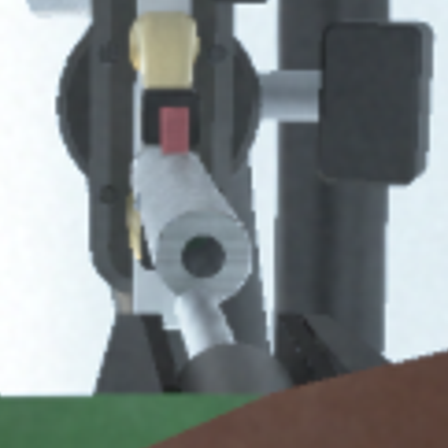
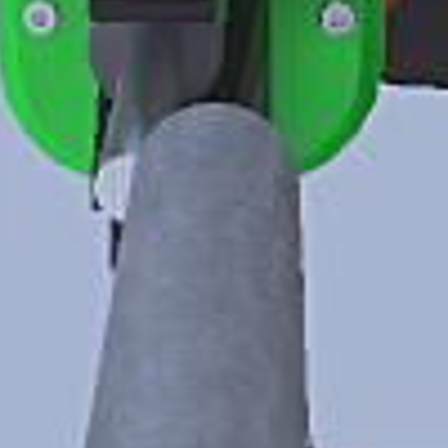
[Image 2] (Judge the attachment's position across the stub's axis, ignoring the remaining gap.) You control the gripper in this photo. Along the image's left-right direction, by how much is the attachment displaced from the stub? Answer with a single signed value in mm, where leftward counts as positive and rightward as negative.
-6.7 mm

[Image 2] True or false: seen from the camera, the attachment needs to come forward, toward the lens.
False

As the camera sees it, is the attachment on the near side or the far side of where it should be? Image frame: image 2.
the near side

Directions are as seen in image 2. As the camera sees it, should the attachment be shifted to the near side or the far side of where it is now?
the far side
